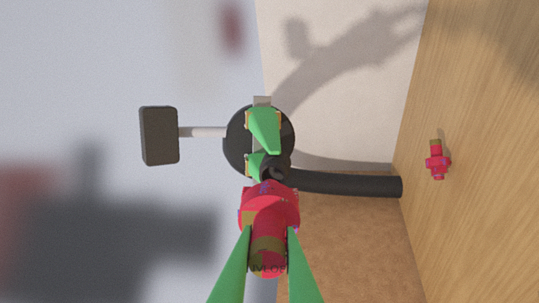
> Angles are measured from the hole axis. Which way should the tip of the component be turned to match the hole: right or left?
Right

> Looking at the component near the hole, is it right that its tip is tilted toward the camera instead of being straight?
Yes

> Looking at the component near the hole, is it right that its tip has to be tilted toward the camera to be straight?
No

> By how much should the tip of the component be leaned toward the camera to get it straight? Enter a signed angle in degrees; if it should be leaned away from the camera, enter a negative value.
-2°

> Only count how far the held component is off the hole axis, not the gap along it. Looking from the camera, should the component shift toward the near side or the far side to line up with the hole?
Near side

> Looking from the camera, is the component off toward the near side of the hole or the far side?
Far side
